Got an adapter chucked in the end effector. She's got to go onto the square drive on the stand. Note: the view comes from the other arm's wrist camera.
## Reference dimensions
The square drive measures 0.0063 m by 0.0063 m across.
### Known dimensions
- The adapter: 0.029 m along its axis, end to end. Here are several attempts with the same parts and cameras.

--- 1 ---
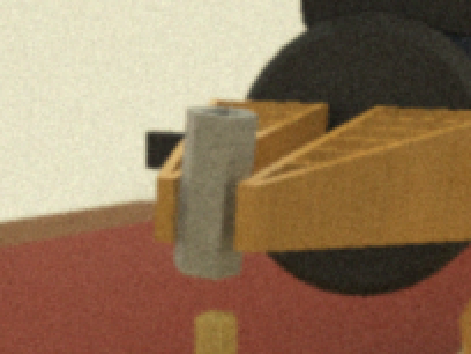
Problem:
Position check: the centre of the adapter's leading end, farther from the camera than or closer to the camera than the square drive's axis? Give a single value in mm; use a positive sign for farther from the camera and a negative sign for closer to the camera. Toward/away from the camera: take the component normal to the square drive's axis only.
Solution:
-2

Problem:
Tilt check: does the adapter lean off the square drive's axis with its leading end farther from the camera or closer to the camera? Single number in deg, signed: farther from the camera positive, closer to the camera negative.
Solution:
+6

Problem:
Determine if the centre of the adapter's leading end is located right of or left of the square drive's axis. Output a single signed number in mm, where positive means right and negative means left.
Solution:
-2

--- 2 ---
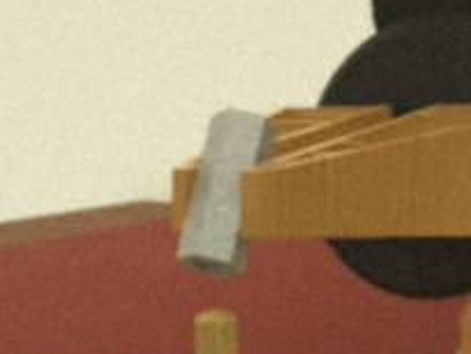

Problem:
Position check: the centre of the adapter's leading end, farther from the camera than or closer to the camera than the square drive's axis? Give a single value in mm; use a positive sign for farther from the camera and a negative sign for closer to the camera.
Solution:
-1

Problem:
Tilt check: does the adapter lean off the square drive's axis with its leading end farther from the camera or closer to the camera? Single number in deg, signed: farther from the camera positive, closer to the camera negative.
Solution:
-25

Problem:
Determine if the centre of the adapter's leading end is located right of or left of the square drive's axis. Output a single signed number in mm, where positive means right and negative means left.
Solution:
-1

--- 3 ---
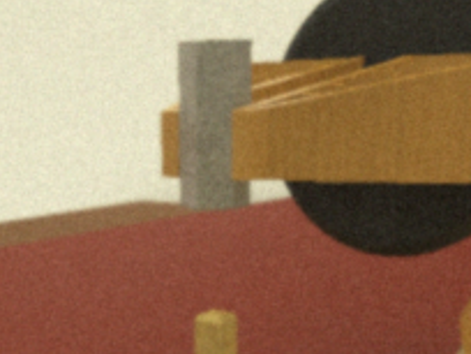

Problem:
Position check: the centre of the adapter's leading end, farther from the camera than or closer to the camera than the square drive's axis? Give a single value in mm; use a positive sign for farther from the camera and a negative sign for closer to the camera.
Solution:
0

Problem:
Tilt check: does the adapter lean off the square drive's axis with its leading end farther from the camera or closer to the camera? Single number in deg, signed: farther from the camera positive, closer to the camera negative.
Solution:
0

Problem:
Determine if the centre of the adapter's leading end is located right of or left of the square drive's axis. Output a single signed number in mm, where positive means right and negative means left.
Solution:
0

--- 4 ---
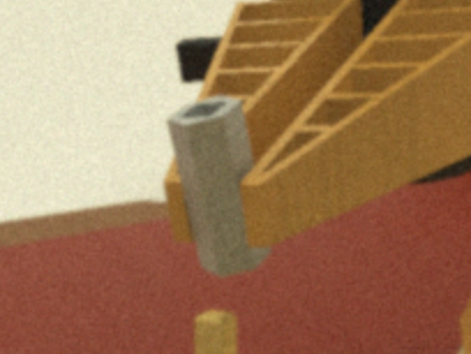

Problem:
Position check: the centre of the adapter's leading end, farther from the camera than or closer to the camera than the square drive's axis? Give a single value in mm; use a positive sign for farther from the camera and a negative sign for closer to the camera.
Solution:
-3

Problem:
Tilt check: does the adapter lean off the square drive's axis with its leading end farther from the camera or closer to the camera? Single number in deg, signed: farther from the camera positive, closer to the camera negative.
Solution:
+15

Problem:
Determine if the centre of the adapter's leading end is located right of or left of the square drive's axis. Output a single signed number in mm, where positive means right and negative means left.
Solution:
+4

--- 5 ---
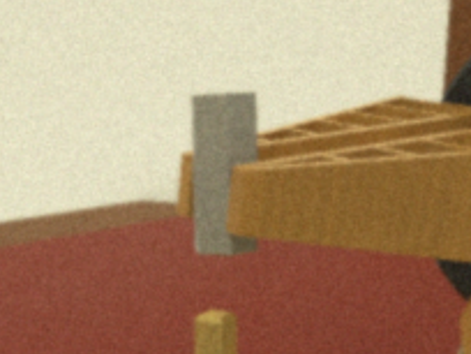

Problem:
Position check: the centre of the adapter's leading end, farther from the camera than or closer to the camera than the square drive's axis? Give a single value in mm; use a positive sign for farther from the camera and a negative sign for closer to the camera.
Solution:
+4

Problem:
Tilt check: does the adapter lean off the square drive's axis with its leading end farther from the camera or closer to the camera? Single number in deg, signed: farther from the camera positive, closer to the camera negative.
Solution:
-1

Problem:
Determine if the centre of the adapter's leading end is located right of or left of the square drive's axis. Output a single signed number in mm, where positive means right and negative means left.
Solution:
+2
